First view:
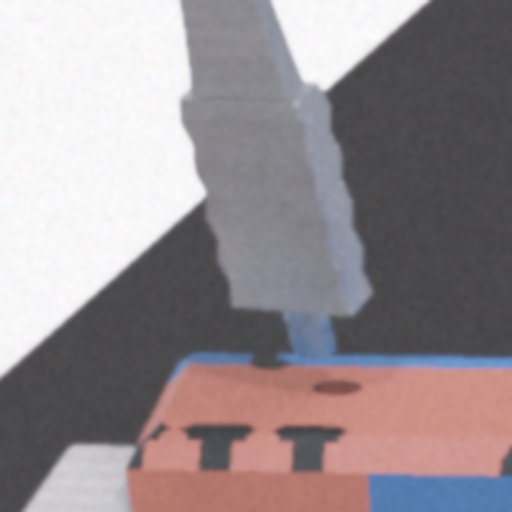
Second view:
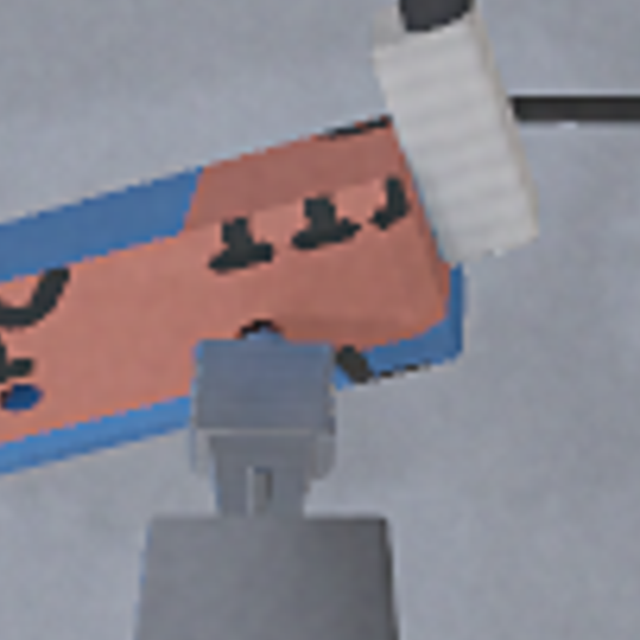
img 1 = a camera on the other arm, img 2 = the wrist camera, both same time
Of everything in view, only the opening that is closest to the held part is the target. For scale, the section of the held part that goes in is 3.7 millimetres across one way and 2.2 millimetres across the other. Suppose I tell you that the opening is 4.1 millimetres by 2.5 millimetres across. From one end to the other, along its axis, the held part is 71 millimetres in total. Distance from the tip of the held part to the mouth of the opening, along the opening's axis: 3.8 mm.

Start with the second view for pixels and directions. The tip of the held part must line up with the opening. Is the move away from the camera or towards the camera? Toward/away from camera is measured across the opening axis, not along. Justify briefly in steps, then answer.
The second view: tip at (264, 342), opening at (258, 335)
The first view: tip at (315, 351), opening at (337, 387)
Let g be the gap along the axis, d the offset away from the second view's camera, and s the offset to the right in the second view
s ≈ 0.7 mm
In the second view it looks 0.5 mm out along the axis: 0.47 g + 0.88 d = 0.5
In the first view it looks 3.0 mm out along the axis: 0.87 g + 0.36 d + 0.33 s = 3.0
Solving: g = 3.8 mm, d = -1.5 mm
So: Away
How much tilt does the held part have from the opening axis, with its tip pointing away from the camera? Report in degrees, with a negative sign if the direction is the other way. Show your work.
If it were straight, the held part would be seen about 28° from end-on
It's seen about 21° from end-on
Its back end leans 28 - 21 = 7° towards the camera, so its tip points away from the camera
So: 7
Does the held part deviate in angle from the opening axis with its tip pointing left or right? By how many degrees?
4 degrees left
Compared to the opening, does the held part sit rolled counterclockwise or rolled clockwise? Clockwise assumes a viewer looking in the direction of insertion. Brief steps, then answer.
Across its tip, its midline runs from (241, 342) to (287, 343)
Matched to the opening, that would run from (243, 349) to (286, 336)
So it's rolled about 19° clockwise
So: Clockwise
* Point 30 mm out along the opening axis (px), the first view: (309, 20)
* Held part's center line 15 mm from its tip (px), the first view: (271, 179)
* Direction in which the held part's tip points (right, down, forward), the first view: [0.12, 0.83, 0.54]
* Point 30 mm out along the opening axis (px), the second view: (210, 527)
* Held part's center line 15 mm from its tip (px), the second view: (262, 415)
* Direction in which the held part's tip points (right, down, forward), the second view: [-0.03, -0.43, 0.90]
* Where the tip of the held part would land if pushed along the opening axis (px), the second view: (269, 321)
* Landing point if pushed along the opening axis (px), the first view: (318, 393)
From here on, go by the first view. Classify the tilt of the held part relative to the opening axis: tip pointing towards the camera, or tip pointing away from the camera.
Away
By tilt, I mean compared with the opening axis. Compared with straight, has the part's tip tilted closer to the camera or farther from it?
Farther from the camera.
